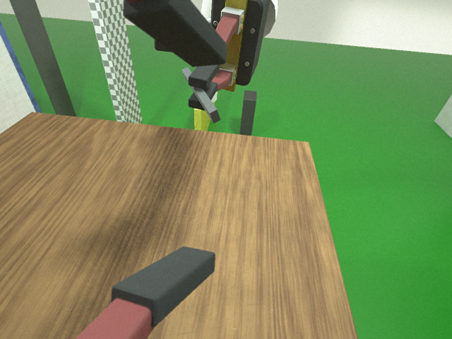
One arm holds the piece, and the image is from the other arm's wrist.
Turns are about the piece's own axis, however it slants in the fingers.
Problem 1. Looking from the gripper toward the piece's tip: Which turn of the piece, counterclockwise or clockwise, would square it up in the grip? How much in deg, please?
21° counterclockwise
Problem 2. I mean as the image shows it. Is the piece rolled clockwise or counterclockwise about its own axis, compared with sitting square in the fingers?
counterclockwise
